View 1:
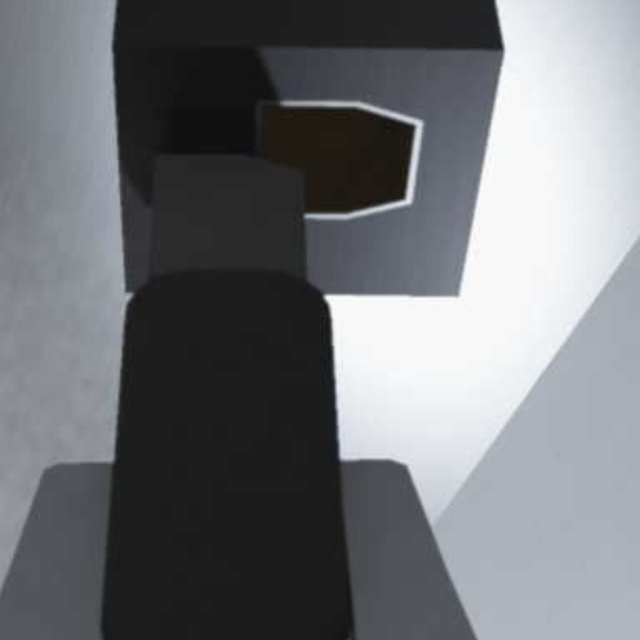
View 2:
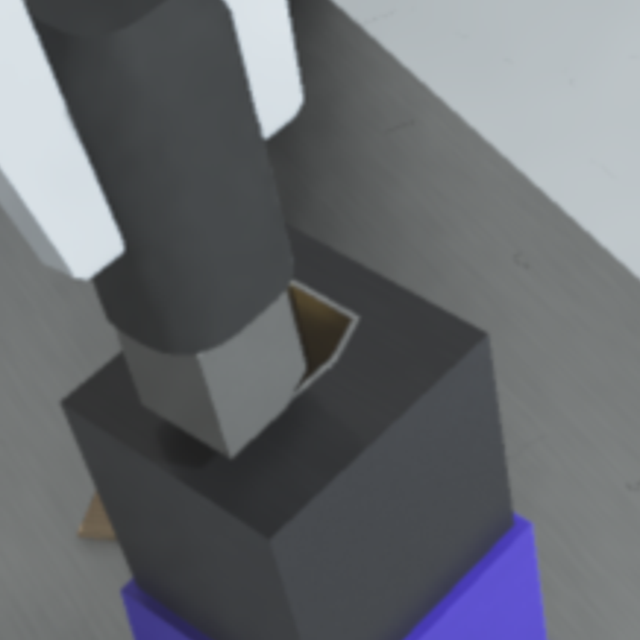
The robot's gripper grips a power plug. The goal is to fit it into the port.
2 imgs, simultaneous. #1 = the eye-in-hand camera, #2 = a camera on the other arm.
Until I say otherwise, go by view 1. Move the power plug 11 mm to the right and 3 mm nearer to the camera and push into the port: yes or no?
Yes. It's already straight, so go ahead.
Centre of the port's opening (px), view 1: [335, 162]
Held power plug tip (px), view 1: [229, 204]
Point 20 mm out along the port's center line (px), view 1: [344, 304]
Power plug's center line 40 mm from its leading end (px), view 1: [226, 526]
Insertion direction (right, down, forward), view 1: [0.01, -0.74, 0.67]
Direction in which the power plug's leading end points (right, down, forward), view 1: [0.01, -0.74, 0.67]
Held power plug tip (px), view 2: [231, 391]
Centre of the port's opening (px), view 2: [278, 339]
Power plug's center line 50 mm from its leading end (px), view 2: [126, 47]
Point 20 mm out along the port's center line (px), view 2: [246, 219]
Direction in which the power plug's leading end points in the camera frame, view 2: [0.07, 0.65, 0.76]
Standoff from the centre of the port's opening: 3 mm
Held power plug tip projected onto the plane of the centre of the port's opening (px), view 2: [236, 407]
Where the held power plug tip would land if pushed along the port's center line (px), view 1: [230, 185]
